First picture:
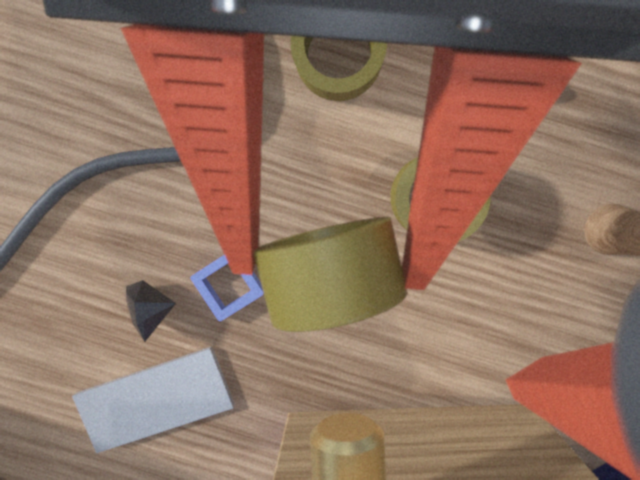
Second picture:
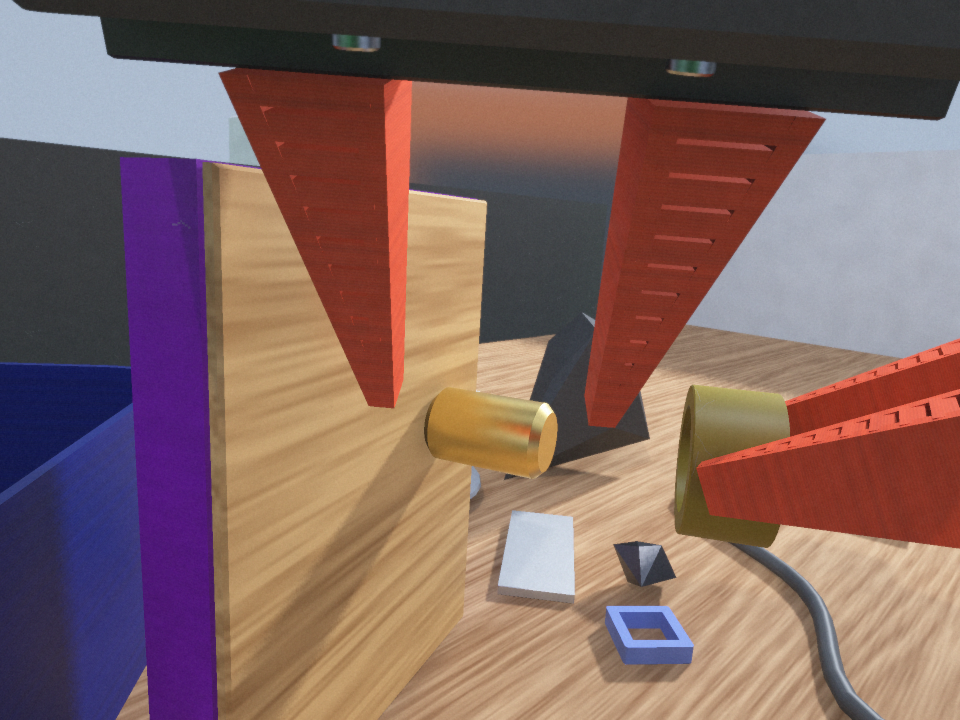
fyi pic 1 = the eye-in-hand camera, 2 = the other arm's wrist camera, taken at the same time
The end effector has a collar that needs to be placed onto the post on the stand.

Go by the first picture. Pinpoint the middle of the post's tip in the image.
(346, 426)

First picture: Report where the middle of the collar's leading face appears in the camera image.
(339, 306)

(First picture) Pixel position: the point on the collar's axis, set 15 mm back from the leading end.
(324, 245)

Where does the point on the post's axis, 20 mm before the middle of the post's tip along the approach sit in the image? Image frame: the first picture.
(342, 348)

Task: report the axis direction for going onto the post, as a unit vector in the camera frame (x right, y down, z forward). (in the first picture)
[0.06, 0.99, 0.11]

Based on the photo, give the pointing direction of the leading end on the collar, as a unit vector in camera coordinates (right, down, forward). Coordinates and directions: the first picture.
[0.23, 0.97, 0.10]

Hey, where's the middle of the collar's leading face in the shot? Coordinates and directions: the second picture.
(683, 458)

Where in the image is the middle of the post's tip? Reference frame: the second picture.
(548, 442)

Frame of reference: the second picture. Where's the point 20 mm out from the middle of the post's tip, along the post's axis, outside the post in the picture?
(632, 458)

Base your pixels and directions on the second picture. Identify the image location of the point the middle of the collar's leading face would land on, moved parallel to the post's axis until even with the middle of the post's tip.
(548, 433)

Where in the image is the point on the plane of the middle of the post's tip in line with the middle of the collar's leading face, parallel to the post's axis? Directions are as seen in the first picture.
(346, 431)

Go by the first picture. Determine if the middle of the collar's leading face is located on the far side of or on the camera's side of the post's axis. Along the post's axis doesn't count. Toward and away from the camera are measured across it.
Camera's side

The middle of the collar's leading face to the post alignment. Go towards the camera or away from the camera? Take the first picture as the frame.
Away

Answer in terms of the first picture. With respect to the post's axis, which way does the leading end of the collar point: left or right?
Right

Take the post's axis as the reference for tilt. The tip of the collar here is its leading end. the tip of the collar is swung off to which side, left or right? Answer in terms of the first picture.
right

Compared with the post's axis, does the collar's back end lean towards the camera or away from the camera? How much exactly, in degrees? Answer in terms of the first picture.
0°

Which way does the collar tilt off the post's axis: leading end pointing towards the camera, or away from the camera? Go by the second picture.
Towards

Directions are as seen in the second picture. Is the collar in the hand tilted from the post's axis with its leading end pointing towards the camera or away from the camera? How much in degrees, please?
Towards, 10°
